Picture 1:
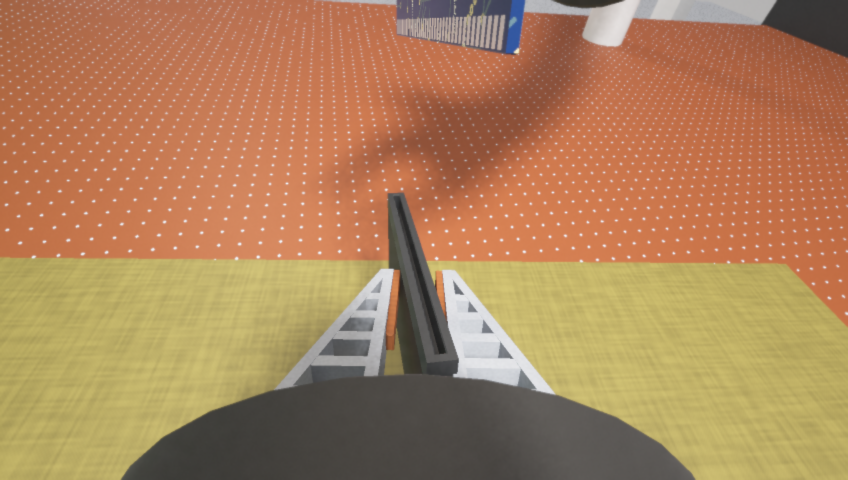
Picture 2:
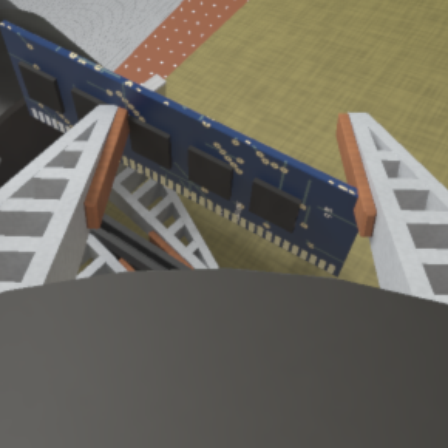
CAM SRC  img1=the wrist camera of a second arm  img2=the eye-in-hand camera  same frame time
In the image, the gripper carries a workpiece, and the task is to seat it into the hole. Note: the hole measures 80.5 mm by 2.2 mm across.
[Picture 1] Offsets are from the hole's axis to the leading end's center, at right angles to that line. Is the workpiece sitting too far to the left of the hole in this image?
No
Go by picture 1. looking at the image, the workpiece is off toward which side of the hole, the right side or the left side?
the right side
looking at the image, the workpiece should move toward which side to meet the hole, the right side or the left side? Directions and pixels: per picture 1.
the left side
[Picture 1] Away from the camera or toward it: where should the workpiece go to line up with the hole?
Away from it
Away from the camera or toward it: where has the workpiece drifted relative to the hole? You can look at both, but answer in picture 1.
Toward it
